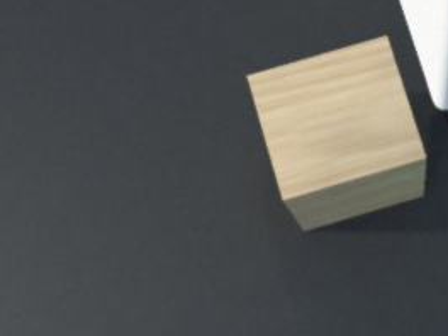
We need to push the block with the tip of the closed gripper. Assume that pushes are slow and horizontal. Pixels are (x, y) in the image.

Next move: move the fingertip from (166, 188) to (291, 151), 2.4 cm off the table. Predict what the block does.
It slides along with almost no turn.
